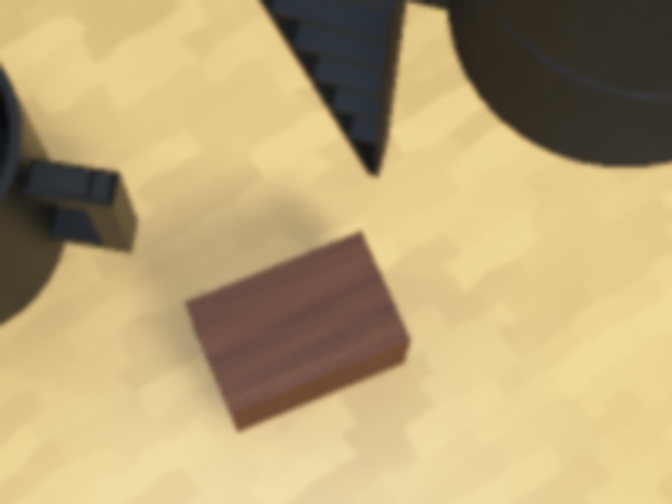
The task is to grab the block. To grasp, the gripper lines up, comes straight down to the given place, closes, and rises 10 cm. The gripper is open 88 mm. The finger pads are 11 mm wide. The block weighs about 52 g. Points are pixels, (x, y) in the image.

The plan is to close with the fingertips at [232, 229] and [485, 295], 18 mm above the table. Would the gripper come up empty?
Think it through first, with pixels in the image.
Way in: clear.
The fingers overlap it by 16 mm from their tips.
They meet a corner or a slope.
That's too steep for friction to hold.
Answer: Yes
